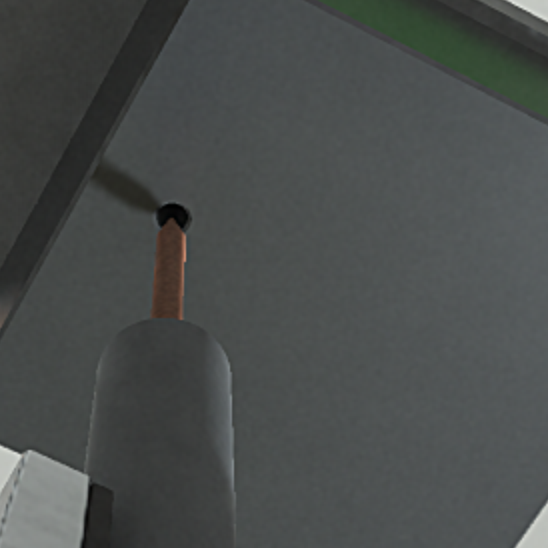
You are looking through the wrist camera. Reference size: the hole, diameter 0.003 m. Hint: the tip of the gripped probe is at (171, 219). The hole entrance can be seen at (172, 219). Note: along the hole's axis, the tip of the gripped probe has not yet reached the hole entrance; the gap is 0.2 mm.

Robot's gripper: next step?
It's lined up and straight, so slide it straight in.

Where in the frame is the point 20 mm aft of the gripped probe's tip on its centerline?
(166, 333)

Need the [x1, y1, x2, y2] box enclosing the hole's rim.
[156, 204, 187, 233]

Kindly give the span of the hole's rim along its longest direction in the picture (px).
32

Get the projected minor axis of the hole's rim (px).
29

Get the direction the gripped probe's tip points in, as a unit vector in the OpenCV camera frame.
[0.01, -0.28, 0.96]

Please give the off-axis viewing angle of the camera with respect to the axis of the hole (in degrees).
27

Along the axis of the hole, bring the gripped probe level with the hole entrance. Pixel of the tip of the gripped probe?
(171, 218)

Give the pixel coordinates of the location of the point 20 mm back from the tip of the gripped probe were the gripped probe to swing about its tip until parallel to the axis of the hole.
(166, 334)
